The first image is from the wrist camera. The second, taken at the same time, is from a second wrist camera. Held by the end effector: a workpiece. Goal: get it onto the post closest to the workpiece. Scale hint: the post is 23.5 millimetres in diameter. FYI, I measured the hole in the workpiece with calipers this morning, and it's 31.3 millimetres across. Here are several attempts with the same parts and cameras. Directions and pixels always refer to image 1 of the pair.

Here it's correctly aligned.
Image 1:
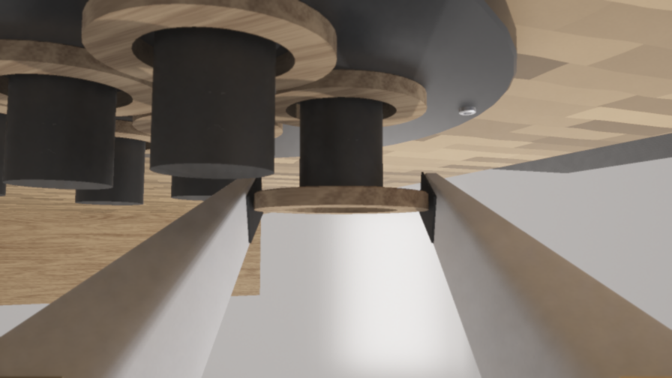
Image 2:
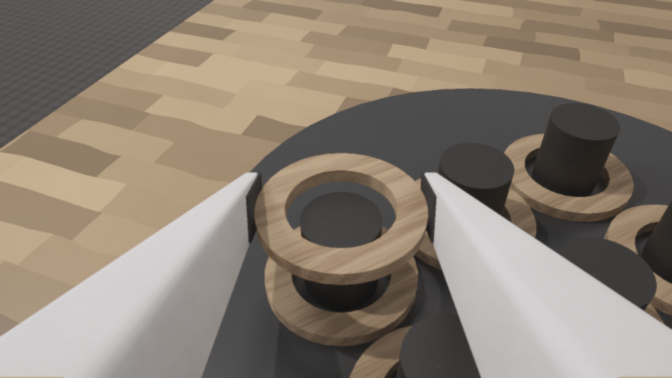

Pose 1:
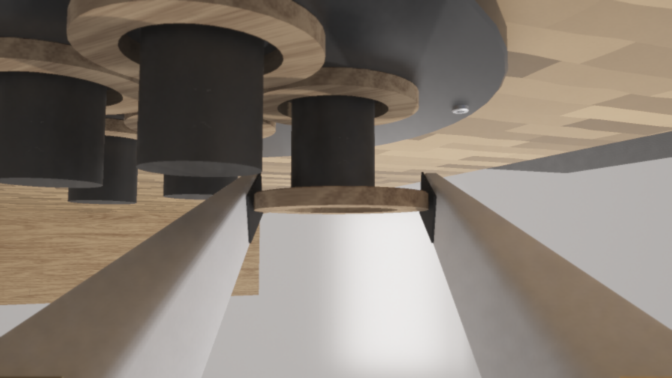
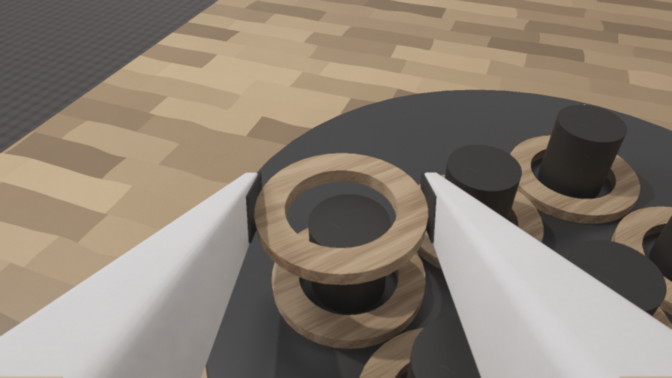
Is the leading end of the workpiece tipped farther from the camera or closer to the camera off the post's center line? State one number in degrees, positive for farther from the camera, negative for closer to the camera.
0

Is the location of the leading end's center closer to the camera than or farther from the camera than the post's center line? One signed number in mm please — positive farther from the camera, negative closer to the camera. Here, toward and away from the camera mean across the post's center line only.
1

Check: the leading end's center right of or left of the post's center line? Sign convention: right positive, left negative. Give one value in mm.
2

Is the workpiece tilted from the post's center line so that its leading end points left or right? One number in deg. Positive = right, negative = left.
0
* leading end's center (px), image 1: [341, 194]

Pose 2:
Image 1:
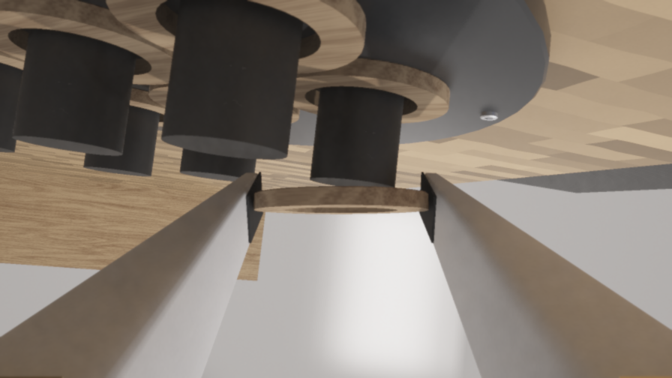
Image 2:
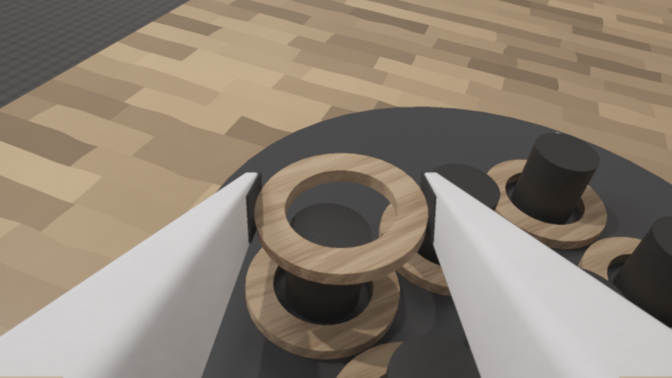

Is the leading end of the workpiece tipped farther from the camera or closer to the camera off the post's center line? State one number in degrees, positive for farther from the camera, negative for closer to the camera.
1

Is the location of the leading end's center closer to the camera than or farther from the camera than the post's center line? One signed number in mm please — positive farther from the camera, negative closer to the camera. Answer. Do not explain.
3

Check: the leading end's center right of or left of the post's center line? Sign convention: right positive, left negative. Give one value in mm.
-3

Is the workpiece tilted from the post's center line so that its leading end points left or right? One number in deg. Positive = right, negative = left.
-6
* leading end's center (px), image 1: [341, 194]
